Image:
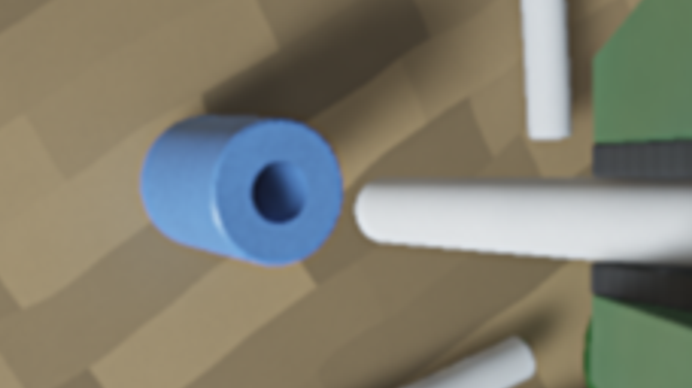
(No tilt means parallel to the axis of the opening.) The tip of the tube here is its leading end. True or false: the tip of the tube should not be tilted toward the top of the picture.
False
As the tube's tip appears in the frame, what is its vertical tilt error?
Tip tilted down
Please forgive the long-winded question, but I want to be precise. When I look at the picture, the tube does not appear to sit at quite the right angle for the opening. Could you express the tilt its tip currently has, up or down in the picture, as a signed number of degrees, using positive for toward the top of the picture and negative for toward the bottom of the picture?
-3°
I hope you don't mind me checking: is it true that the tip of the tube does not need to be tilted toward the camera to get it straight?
No
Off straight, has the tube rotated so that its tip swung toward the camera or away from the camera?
Away from the camera
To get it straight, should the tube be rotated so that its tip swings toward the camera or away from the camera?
Toward the camera
